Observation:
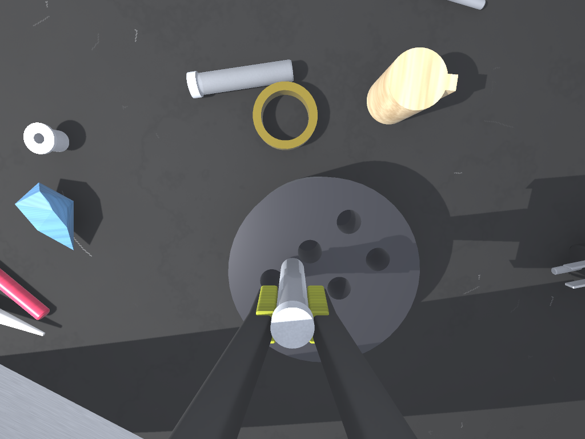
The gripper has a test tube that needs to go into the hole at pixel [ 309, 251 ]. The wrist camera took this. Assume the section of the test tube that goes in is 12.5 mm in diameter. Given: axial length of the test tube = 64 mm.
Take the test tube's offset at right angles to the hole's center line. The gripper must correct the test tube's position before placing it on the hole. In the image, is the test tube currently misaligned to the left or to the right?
To the left
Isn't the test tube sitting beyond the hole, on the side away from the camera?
Yes
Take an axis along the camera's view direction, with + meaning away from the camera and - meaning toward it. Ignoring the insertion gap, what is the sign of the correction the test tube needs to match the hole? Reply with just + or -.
-
